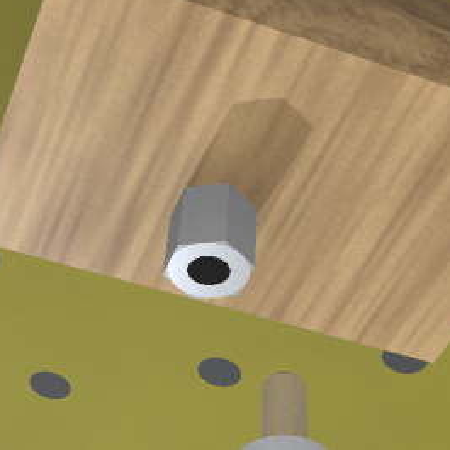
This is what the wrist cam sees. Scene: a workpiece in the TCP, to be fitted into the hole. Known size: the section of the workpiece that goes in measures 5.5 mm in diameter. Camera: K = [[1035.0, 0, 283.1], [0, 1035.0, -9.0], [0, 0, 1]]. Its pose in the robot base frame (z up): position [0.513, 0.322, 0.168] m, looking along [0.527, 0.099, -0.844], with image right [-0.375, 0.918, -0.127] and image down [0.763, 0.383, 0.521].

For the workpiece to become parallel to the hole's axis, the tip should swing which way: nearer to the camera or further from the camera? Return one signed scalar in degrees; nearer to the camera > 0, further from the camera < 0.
0
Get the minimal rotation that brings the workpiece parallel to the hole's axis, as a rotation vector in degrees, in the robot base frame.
[0, 0, 0]
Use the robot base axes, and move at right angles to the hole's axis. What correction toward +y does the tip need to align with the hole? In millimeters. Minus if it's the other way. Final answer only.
-8.5
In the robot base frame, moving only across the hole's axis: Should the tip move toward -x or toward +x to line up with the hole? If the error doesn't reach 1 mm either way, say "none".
+x
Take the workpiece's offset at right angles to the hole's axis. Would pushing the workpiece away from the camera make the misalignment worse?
No
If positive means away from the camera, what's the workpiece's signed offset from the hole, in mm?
-4.3 mm
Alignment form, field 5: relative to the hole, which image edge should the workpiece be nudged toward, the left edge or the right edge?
Left edge
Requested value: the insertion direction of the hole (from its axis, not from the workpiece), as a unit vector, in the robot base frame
[0.00, -0.13, -0.99]
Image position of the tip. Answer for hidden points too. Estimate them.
(284, 381)
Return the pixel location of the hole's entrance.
(208, 270)
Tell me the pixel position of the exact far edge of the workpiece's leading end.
(283, 390)
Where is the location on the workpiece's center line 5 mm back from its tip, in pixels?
(284, 417)
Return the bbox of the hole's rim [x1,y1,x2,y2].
[187, 255, 230, 285]
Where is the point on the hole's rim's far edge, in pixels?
(208, 285)
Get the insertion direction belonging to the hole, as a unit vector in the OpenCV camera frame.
[0.01, -0.57, 0.82]
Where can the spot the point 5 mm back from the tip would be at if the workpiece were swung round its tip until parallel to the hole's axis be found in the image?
(283, 418)
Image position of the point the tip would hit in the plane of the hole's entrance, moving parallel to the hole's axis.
(285, 253)
